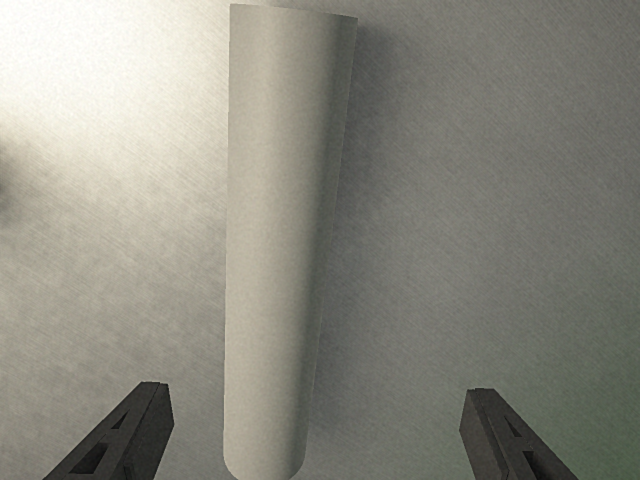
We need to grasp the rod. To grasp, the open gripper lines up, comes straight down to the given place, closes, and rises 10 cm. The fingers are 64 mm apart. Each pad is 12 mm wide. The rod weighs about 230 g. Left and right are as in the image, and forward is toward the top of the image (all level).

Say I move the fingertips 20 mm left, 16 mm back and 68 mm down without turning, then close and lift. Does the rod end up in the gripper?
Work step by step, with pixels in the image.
Open fingertips: (181, 300) and (353, 303)
Their height above the table: 39 mm
Way in: clear.
The fingers overlap it by 2 mm from their tips.
They meet a corner or a slope.
That's too steep for friction to hold.
Answer: No.

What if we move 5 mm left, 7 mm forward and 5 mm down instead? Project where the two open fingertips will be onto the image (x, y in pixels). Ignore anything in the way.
(151, 361) and (436, 367)

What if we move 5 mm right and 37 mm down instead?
(227, 309) and (444, 313)

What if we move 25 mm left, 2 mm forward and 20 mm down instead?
(97, 340) and (345, 345)

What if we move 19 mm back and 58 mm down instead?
(229, 321) and (409, 325)

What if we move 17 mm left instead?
(96, 403) and (386, 408)

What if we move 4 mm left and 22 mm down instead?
(181, 340) and (422, 345)
